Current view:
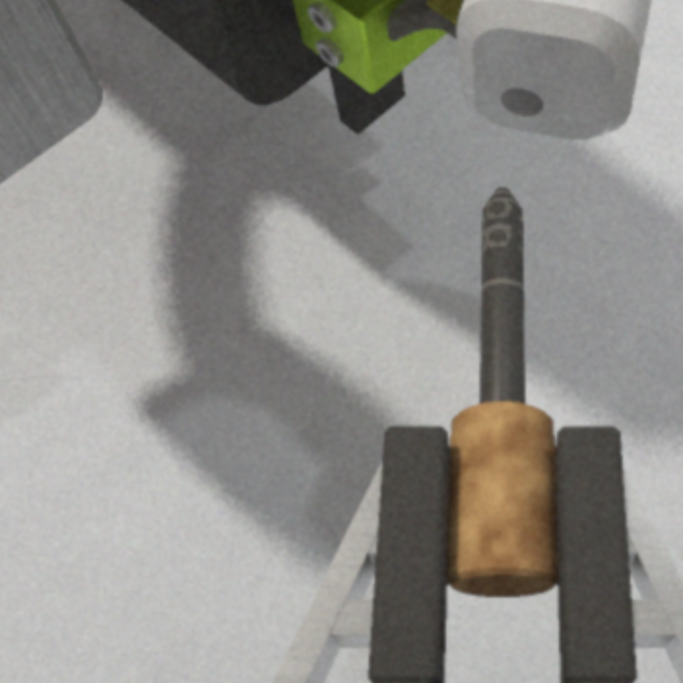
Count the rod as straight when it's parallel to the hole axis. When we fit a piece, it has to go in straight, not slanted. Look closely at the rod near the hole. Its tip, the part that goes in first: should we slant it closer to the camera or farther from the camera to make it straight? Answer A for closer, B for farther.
A

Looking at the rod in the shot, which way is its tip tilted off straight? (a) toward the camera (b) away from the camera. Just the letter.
b

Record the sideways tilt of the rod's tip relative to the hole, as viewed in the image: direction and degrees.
Left, 12°

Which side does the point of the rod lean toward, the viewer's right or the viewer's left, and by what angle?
The viewer's left, 12°

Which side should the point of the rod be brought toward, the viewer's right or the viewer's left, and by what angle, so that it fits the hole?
The viewer's right, 12°

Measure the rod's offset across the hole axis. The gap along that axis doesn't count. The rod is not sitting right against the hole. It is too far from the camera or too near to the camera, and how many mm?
Too far from the camera, by 4.1 mm.

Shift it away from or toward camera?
Toward

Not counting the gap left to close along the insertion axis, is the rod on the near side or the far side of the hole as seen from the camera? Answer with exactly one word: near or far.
far
